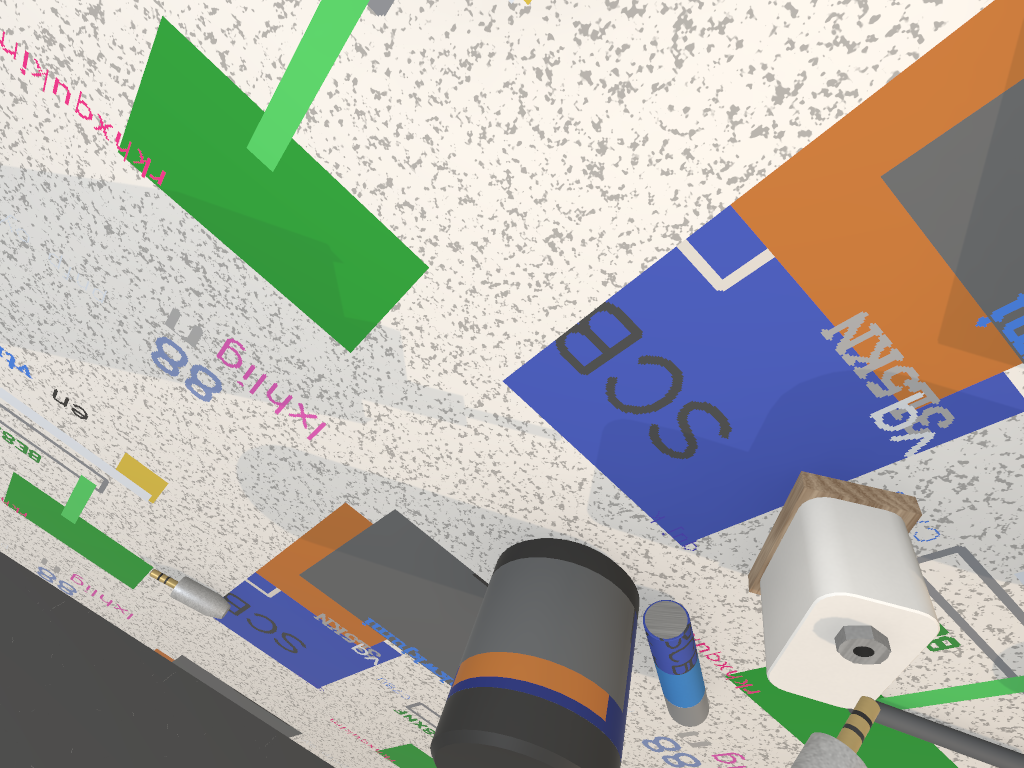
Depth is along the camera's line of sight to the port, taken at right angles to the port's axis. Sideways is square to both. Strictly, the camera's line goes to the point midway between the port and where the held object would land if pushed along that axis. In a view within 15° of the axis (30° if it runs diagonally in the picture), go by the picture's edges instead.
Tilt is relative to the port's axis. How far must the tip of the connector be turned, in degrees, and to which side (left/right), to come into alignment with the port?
30 degrees, left
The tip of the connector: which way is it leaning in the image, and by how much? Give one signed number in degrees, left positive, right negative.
-30°
